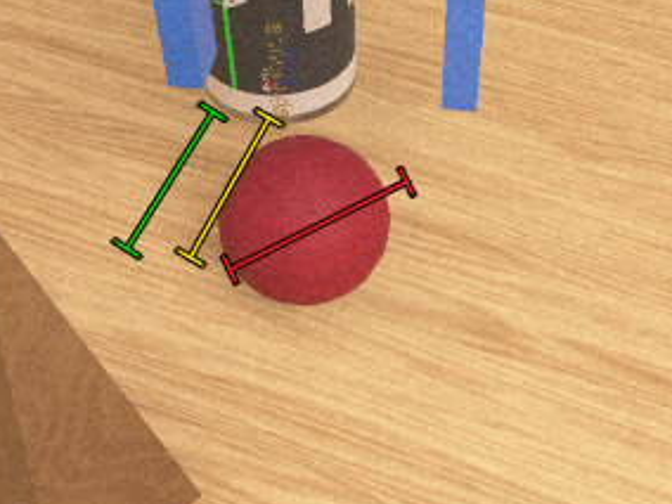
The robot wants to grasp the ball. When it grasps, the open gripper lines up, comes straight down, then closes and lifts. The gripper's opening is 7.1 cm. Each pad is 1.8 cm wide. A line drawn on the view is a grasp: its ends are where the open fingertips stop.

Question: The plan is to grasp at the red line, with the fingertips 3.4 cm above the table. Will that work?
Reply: Yes
